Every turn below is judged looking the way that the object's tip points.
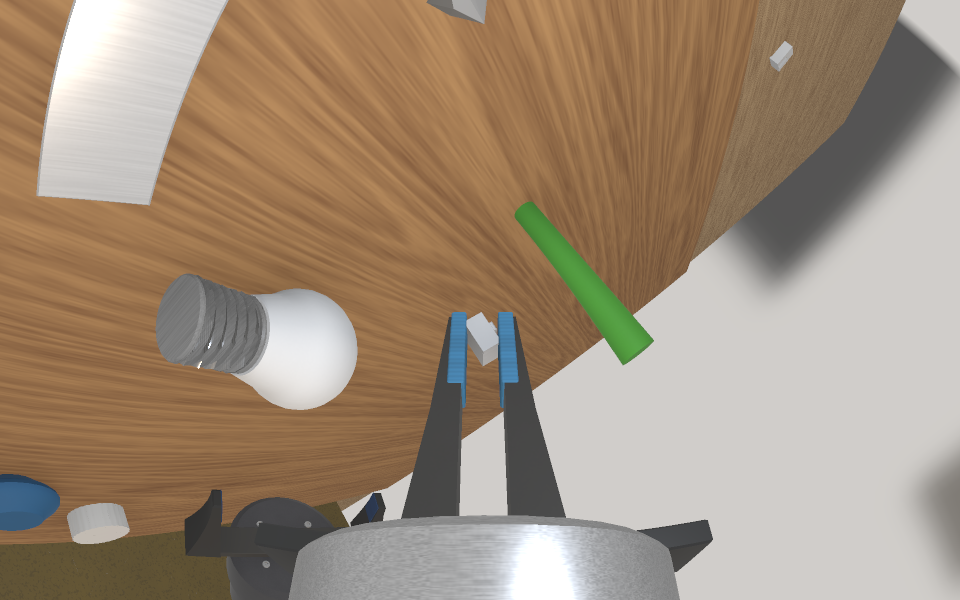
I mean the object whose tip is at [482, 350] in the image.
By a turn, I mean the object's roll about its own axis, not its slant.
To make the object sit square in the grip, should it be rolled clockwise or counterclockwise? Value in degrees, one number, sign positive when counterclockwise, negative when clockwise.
-31
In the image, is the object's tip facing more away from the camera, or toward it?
Away
